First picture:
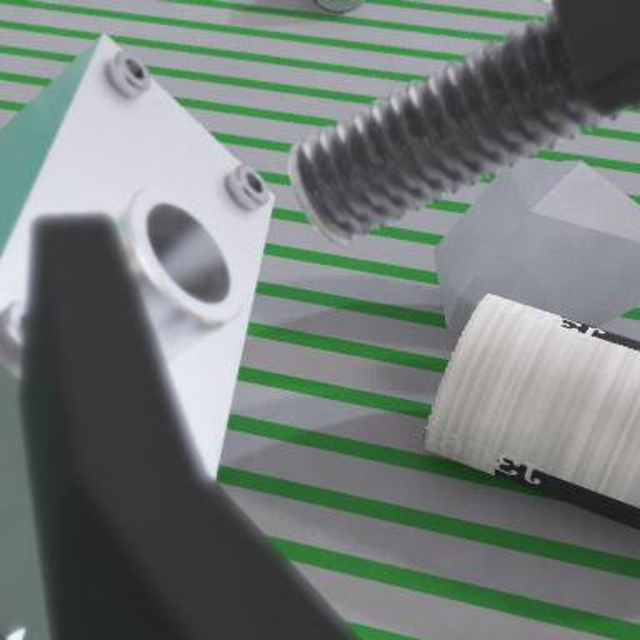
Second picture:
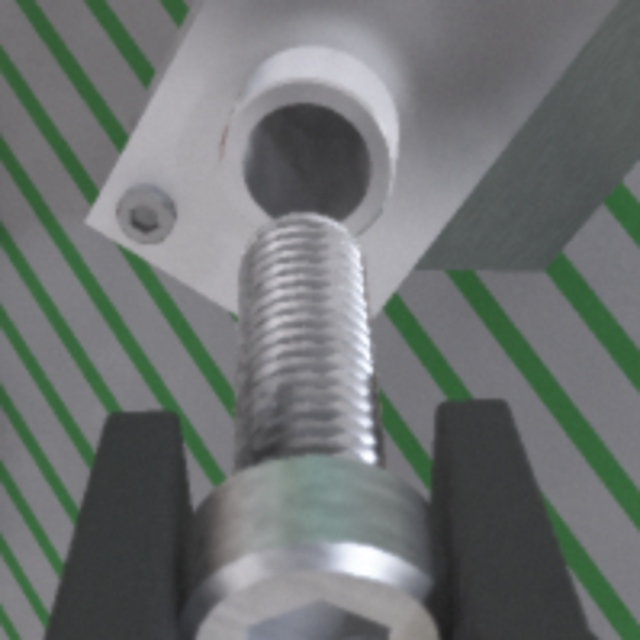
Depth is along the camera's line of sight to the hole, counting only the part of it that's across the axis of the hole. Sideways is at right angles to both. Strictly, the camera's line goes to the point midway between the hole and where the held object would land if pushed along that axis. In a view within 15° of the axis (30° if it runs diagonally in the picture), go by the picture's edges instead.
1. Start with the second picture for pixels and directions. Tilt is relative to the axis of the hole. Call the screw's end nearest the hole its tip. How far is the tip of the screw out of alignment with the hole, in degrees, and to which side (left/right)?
8 degrees, left
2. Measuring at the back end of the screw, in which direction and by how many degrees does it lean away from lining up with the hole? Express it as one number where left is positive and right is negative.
-8°
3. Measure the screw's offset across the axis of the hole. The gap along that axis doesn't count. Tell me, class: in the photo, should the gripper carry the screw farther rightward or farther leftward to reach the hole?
It should carry it farther leftward.
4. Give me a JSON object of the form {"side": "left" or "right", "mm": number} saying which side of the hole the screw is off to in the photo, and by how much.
{"side": "right", "mm": 1.7}
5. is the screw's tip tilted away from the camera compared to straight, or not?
no
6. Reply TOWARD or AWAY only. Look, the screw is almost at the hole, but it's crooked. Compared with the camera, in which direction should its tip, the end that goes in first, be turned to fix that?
AWAY
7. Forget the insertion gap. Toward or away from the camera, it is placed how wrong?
Too far away from the camera
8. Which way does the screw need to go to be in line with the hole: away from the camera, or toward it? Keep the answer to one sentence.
It needs to go toward the camera.
